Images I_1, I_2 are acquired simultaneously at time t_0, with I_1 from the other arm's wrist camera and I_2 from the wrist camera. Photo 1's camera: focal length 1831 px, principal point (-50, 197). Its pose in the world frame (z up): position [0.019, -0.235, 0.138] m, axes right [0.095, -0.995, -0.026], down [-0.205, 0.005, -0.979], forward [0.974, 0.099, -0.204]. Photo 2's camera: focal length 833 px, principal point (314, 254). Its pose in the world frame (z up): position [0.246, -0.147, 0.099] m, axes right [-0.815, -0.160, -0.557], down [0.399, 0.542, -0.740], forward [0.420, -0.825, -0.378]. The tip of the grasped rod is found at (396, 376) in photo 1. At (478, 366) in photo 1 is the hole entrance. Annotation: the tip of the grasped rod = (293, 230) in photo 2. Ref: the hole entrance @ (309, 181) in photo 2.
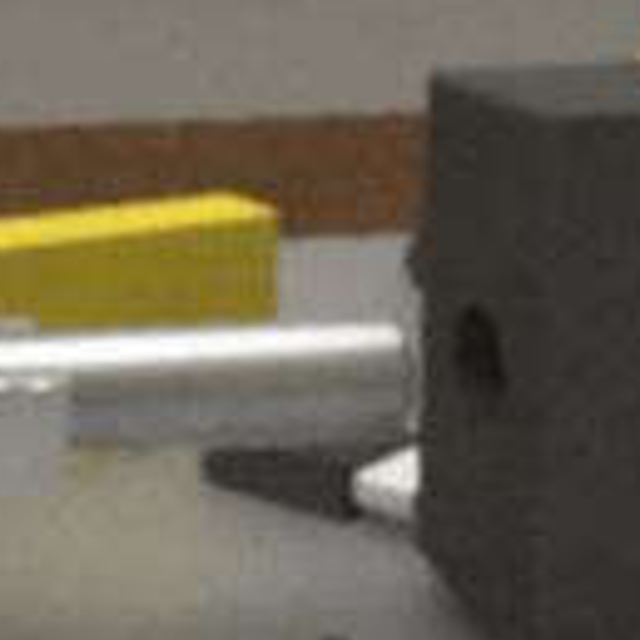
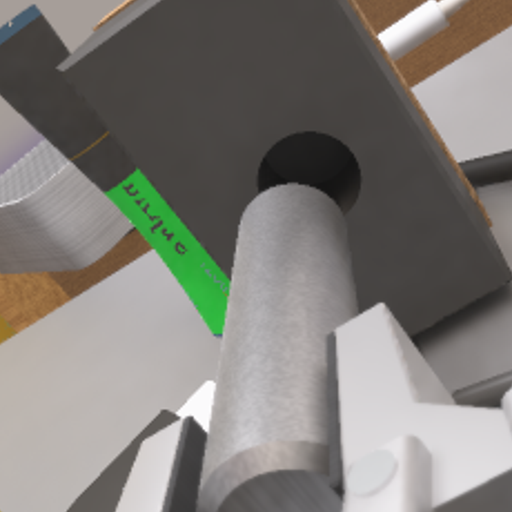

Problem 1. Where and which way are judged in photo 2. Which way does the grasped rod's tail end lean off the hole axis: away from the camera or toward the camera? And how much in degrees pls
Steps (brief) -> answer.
If it were straight, the grasped rod would be seen about 25° from end-on
It's seen about 24° from end-on
Its tail end leans 25 - 24 = 1° toward the camera, so its tip points away from the camera
Final answer: toward, 1°
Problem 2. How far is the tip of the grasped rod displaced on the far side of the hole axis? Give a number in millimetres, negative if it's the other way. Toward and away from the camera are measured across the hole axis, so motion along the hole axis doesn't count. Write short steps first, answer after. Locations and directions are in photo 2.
Photo 2: tip at (293, 230), hole at (309, 181)
Photo 1: tip at (396, 376), hole at (478, 366)
Let g be the gap along the axis, d the offset away from photo 2's camera, and s the offset to the right in photo 2
s ≈ -3.3 mm
In photo 2 it looks 9.0 mm out along the axis: 0.36 g + 0.93 d + 0.03 s = 9.0
In photo 1 it looks 13.1 mm out along the axis: 0.93 g + 0.3 d - 0.24 s = 13.1
Solving: g = 11.5 mm, d = 5.3 mm
Final answer: 5.3
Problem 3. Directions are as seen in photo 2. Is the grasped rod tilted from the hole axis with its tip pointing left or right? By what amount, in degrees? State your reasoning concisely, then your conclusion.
Tip at (293, 230)
50 mm back along its center line: (292, 380)
If it were straight, that would be at (292, 386)
The difference has a component of 0.2 px right
At about 7.49 px/mm, that's 0.2 / 7.49 = 0.0 mm
Its tail end leans asin(0.0 / 50) = 0° that way
Final answer: 0°
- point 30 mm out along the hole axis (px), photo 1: (298, 377)
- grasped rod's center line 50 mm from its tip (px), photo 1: (98, 391)
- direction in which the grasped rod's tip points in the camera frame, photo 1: [0.99, -0.04, 0.13]
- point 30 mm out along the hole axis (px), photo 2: (312, 247)
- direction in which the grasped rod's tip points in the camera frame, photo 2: [-0.02, -0.43, 0.90]
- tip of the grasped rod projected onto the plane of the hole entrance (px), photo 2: (293, 206)
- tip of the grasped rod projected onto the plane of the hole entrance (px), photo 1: (464, 371)
